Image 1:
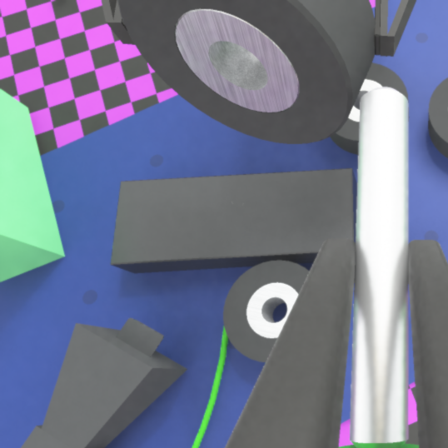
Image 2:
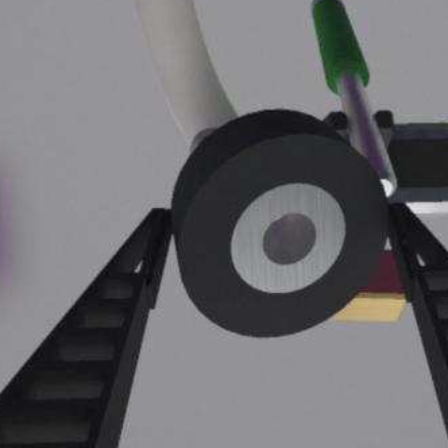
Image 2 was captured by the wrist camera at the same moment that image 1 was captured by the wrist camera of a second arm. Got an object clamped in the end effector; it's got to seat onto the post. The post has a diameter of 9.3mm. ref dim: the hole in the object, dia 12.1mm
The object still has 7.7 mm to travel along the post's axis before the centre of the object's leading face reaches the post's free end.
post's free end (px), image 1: (384, 96)
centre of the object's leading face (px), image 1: (238, 66)
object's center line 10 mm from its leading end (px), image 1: (258, 34)
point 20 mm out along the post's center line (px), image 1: (385, 10)
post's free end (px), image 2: (380, 188)
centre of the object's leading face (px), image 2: (268, 200)
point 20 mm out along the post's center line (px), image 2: (397, 246)
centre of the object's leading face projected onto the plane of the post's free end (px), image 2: (268, 180)
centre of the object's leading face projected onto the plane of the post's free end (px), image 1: (234, 100)

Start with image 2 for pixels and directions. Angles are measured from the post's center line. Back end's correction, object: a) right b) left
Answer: b

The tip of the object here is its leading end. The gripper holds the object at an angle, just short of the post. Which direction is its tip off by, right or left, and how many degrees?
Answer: Left, 17 degrees

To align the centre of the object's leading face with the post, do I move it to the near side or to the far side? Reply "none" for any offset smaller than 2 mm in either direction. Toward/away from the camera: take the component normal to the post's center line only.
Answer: far side

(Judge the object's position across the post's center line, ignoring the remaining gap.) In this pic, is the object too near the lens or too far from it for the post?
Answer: Too near

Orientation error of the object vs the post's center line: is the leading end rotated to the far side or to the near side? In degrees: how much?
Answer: 9 degrees to the far side
